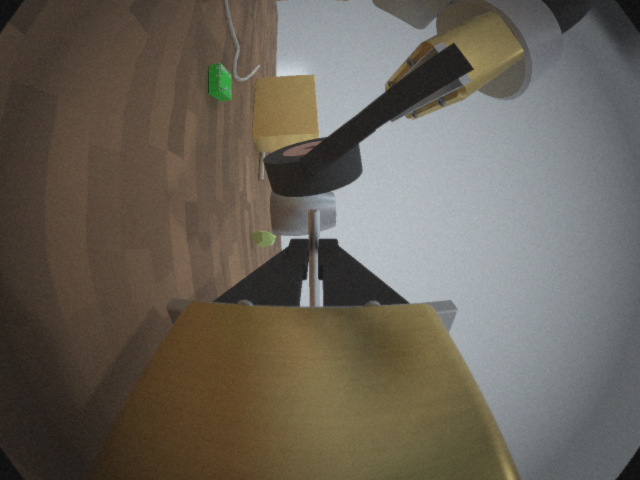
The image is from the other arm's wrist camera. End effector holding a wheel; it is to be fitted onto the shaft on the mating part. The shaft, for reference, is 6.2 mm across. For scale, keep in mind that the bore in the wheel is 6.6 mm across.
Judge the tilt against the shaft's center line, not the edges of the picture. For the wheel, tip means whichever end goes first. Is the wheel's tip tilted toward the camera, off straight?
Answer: No.
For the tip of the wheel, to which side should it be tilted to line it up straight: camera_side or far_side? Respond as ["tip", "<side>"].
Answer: ["tip", "camera_side"]
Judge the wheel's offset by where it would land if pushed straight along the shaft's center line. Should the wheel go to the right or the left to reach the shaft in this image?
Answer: The left
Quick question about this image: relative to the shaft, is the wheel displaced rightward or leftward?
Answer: It's displaced rightward.
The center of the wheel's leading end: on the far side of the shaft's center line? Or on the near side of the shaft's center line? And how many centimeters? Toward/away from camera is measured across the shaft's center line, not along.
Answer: Can't tell exactly from this view: somewhere between 0.5 cm to the near side and 0.7 cm to the far side. A closer look or another angle would help.
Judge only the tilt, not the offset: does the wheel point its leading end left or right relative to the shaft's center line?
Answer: Right
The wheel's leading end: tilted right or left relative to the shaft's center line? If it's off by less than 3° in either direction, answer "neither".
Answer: Right
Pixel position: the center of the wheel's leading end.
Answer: (316, 177)
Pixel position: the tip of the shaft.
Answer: (313, 208)
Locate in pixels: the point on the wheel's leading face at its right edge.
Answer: (362, 169)
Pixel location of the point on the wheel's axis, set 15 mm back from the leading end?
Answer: (310, 149)
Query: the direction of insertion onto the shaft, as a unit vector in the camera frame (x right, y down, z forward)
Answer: [0.00, 0.95, 0.31]
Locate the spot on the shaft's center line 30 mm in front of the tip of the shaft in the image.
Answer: (313, 151)
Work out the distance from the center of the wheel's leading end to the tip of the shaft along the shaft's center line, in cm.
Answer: 1.7 cm
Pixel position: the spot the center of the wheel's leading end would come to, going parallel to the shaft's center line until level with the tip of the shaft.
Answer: (316, 209)
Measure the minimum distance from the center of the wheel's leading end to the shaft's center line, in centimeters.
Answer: 0.3 cm
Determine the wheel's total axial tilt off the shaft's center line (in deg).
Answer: 20°
